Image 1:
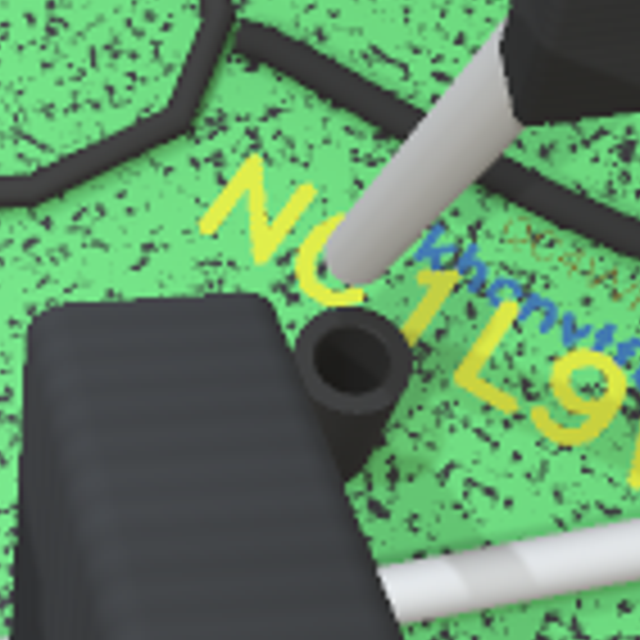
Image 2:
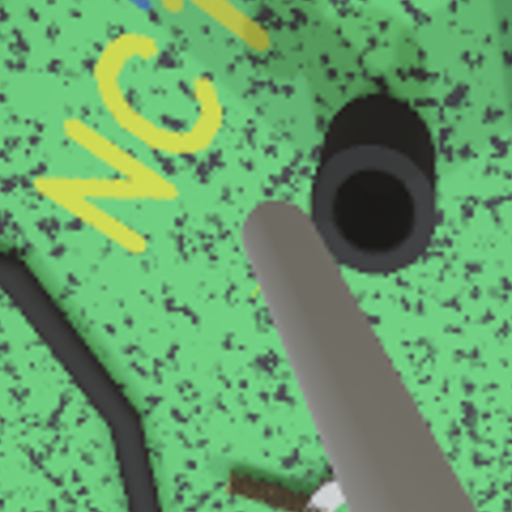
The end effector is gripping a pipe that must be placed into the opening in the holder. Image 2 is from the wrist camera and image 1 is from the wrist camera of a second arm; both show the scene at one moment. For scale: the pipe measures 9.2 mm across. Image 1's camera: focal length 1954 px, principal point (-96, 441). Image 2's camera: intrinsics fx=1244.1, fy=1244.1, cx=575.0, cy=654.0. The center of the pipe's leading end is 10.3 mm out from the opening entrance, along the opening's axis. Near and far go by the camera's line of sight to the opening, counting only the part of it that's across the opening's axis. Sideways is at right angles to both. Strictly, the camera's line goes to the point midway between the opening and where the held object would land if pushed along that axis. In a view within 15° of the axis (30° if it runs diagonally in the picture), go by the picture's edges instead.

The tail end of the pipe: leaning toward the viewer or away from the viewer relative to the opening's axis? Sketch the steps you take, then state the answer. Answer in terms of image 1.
If it were straight, the pipe would be seen about 30° from end-on
It's seen about 19° from end-on
Its tail end leans 30 - 19 = 11° toward the viewer, so its tip points away from the viewer
So: toward
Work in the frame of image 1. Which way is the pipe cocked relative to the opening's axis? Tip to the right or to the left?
left
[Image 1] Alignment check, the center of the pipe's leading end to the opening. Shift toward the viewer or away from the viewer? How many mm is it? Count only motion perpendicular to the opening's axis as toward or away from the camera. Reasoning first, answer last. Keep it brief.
Image 1: tip at (356, 254), opening at (353, 359)
Image 2: tip at (278, 236), opening at (373, 211)
Let g be the gap along the axis, d the offset away from image 1's camera, and s the offset to the right in image 1
s ≈ -5.4 mm
In image 1 it looks 13.7 mm out along the axis: 0.45 g + 0.89 d + 0.02 s = 13.7
In image 2 it looks -11.4 mm across the axis (right is positive): -0.96 d + 0.29 s = -11.4
Solving: g = 10.4 mm, d = 10.2 mm
So: toward, 10.2 mm
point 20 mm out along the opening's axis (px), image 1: (381, 297)
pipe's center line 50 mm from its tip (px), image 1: (453, 145)
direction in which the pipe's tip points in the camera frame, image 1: [0.01, 0.16, 0.99]
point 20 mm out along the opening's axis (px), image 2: (368, 260)
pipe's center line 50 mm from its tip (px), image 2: (351, 388)
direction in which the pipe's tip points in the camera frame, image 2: [-0.32, -0.55, 0.77]
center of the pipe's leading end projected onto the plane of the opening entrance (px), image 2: (286, 212)
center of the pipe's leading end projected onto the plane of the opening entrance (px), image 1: (343, 287)
